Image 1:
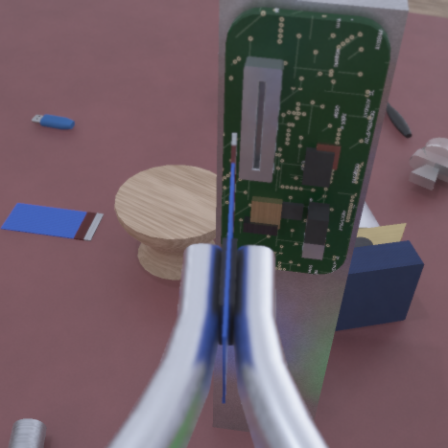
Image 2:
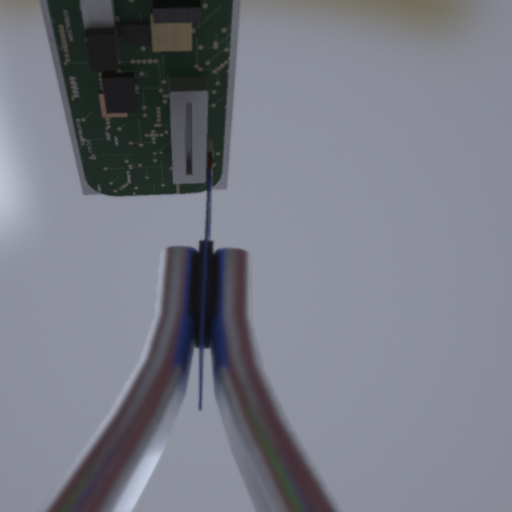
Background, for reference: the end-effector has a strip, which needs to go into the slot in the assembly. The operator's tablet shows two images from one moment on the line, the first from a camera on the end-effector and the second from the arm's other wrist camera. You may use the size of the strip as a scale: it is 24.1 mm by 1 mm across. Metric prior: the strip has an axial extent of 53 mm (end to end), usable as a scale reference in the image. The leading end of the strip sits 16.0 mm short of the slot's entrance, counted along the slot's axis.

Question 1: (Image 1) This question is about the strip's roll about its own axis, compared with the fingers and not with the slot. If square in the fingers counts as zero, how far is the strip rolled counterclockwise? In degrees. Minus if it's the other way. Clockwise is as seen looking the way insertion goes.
0
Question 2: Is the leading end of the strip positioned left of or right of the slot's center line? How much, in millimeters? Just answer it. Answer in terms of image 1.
Left, 3.5 mm
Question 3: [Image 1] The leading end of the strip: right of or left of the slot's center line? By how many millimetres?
Left, 3.5 mm
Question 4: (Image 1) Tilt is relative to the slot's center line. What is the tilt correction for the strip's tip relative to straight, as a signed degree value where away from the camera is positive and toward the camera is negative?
+5°
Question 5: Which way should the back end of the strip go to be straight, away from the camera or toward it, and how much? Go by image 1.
Toward the camera, 5 degrees.
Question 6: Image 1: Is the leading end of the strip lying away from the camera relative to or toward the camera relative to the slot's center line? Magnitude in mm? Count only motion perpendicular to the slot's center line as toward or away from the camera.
Away, 3.7 mm
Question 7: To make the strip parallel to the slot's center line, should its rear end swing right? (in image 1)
No
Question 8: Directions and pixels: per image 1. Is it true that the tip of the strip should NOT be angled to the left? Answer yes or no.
yes
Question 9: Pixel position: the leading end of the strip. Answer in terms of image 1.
(233, 174)
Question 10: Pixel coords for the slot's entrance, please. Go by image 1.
(258, 128)
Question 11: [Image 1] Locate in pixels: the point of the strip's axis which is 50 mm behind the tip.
(224, 356)
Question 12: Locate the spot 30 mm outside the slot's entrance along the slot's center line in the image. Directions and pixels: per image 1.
(243, 202)
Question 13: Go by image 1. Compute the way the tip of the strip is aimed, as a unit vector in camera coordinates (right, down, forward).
[0.03, -0.79, 0.62]
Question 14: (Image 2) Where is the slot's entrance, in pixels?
(189, 141)
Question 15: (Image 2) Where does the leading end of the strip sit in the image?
(210, 180)
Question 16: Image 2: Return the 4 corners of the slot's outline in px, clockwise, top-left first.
(185, 103), (192, 103), (192, 174), (186, 174)
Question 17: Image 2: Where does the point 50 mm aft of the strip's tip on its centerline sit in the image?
(201, 363)
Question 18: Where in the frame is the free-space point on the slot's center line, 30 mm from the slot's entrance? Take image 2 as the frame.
(196, 237)
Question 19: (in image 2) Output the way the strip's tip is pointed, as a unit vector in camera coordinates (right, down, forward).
[0.03, -0.79, 0.62]
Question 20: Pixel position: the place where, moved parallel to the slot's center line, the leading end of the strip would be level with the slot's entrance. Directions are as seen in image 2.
(205, 131)
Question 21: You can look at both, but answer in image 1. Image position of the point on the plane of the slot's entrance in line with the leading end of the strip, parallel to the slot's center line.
(242, 137)
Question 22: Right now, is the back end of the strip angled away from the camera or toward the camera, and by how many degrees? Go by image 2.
Toward the camera, 7 degrees
